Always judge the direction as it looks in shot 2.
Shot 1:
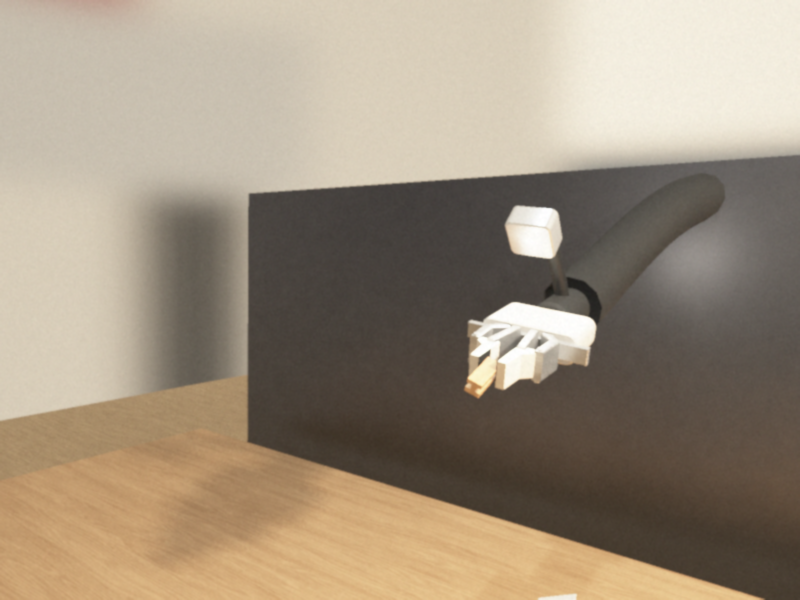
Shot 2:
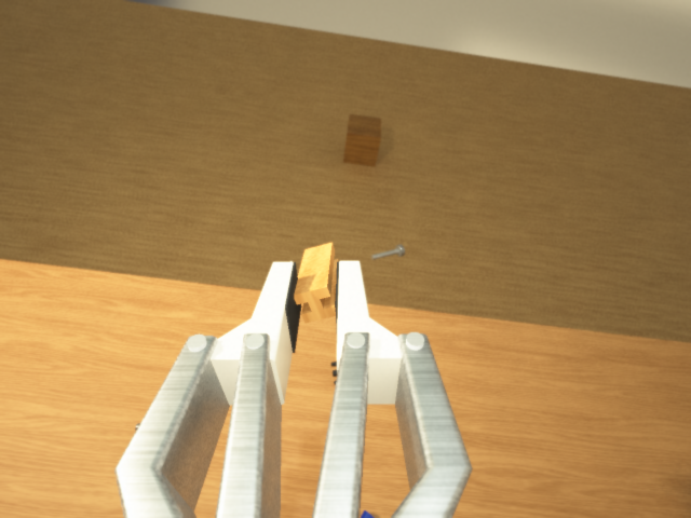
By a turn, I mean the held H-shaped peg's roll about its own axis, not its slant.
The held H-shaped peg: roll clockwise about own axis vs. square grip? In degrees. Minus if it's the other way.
-16

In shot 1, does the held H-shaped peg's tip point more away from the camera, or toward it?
Toward
